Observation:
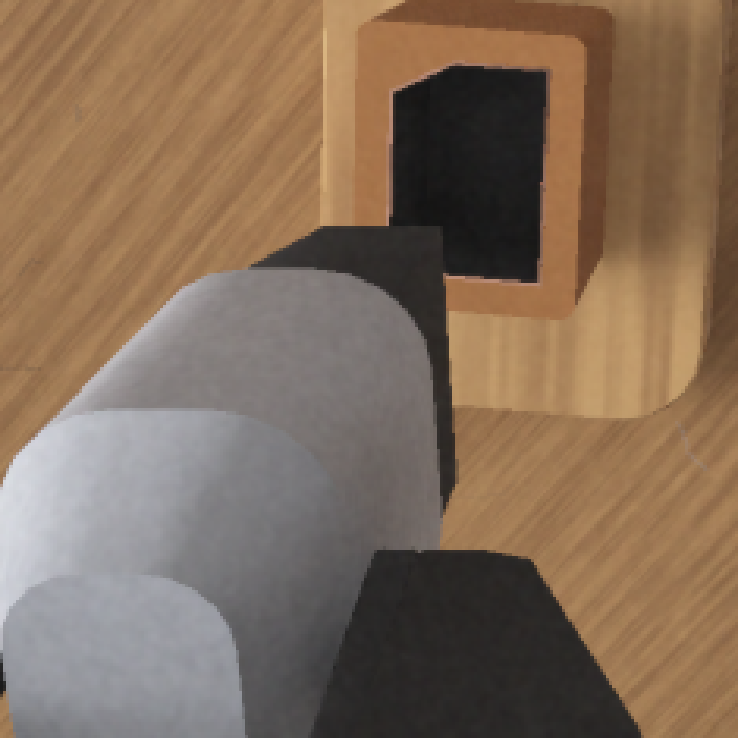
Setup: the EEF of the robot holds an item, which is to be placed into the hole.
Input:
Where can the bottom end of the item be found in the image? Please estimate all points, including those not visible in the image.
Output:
(355, 354)

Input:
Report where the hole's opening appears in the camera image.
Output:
(467, 172)

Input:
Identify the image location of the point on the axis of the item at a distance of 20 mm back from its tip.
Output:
(238, 536)

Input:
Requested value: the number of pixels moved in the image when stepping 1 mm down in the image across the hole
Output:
10.9

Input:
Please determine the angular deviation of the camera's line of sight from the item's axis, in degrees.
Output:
33

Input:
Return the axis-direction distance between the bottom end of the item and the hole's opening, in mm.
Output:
30

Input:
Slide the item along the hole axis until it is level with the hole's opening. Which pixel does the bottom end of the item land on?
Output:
(476, 211)

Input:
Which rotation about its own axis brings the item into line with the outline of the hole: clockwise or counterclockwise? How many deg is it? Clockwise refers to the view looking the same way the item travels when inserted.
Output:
4° clockwise

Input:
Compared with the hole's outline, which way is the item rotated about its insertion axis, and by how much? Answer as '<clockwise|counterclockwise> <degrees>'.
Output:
counterclockwise 4

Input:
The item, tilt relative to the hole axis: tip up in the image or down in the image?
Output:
up

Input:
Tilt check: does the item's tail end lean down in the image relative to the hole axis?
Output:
yes

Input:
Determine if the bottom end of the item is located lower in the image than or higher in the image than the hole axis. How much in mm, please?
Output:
4 mm lower

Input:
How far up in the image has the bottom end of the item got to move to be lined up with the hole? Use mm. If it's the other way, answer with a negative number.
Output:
4

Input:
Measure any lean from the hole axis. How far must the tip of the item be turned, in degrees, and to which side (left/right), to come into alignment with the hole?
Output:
2 degrees, right

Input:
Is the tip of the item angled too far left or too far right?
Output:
Too far left
